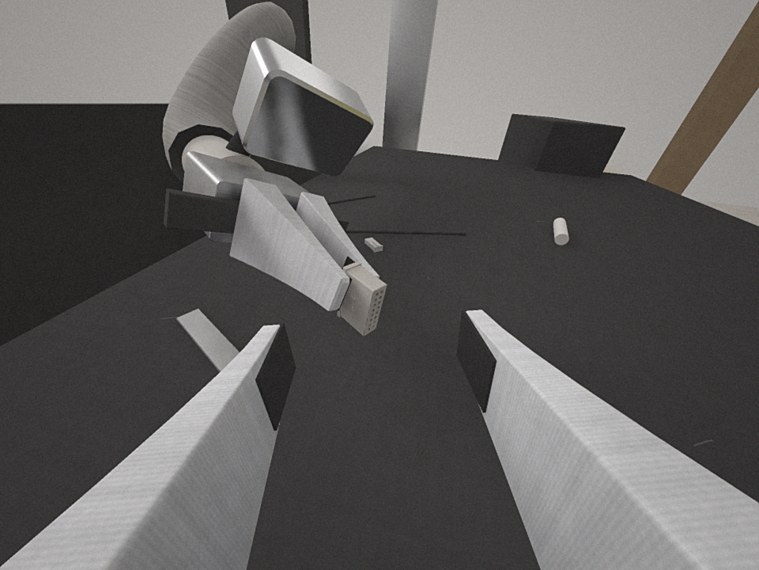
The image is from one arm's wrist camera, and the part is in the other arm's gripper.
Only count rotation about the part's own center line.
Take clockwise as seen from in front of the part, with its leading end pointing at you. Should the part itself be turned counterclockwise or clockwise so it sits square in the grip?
Clockwise
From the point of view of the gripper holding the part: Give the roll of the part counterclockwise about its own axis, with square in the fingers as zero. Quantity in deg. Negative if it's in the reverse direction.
-17
